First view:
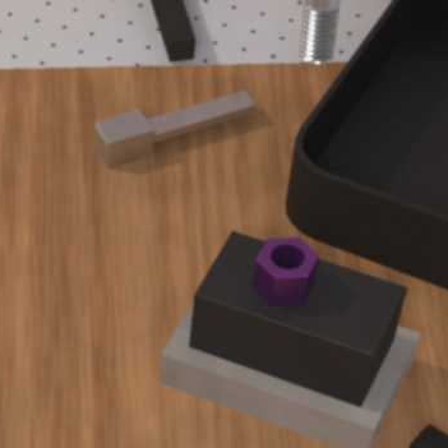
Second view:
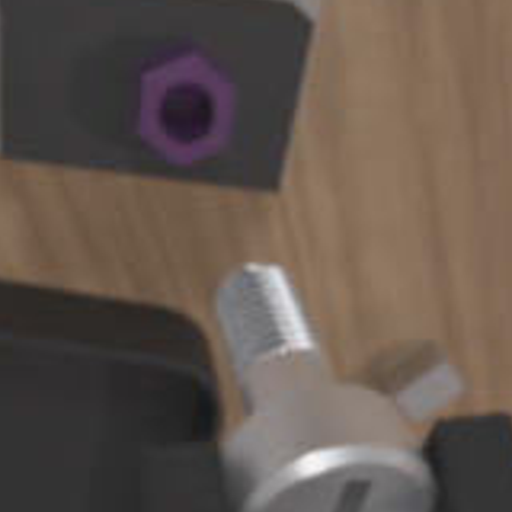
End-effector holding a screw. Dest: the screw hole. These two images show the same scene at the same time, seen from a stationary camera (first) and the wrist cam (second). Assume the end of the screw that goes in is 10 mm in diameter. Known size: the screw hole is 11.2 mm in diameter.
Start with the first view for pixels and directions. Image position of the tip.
(316, 55)
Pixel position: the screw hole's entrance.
(287, 256)
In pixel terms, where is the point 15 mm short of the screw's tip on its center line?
(321, 8)
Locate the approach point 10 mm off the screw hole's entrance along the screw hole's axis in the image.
(291, 235)
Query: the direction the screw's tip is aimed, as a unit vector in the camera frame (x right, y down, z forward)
[0.07, 0.71, 0.70]
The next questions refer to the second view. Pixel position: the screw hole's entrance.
(186, 113)
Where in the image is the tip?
(254, 298)
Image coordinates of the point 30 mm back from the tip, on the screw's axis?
(315, 468)
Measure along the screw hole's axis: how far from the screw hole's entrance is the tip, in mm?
81.8 mm
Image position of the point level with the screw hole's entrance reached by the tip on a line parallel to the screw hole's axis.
(192, 113)
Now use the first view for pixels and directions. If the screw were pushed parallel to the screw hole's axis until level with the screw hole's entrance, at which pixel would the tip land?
(283, 256)
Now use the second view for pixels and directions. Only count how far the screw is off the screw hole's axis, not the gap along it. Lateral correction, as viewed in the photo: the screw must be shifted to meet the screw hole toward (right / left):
Left
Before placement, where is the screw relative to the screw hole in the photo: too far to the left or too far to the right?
It's too far to the right.
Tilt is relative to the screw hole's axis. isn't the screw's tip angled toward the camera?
yes
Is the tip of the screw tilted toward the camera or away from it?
toward
